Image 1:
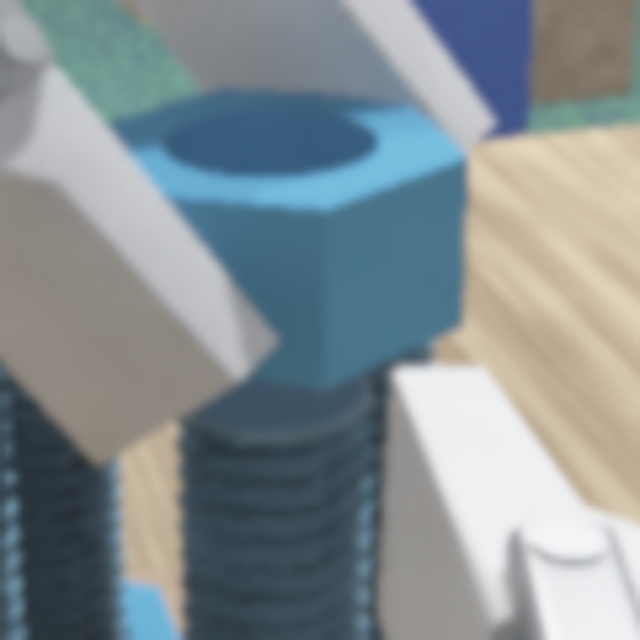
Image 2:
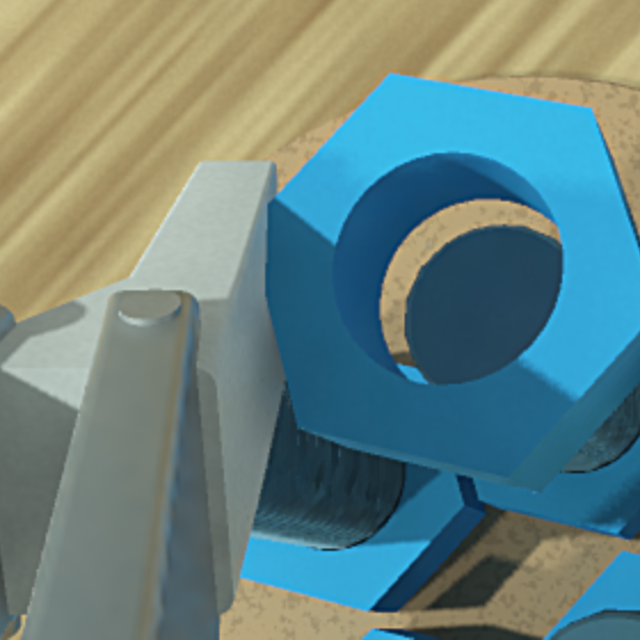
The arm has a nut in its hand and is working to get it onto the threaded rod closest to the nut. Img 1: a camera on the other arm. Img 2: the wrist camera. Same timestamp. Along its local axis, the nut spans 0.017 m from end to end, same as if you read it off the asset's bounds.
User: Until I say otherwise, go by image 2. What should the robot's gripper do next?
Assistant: It's lined up and straight, so slide it straight on.
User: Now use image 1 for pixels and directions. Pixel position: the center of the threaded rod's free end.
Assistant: (272, 385)
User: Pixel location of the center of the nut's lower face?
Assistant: (270, 310)
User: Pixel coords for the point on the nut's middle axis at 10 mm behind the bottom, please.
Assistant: (270, 212)
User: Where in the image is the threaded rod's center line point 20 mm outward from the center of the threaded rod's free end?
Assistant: (270, 193)
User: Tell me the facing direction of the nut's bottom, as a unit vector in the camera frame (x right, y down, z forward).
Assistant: [0.06, 0.92, 0.38]
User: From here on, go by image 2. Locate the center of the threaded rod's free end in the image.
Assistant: (498, 317)
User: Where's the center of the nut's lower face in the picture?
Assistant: (483, 302)
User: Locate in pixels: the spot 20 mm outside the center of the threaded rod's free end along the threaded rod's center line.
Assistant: (459, 277)
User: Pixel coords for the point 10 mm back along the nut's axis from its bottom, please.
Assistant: (462, 282)
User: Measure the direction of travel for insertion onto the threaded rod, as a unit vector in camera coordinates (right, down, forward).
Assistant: [0.20, 0.31, 0.93]
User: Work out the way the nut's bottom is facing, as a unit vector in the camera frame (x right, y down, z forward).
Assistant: [0.21, 0.30, 0.93]
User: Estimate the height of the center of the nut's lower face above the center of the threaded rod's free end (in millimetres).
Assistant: 8.0
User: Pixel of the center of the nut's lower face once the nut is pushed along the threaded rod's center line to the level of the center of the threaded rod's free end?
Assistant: (498, 317)
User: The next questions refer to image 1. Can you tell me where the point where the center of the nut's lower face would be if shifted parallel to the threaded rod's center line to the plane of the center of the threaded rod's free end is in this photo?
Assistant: (271, 385)
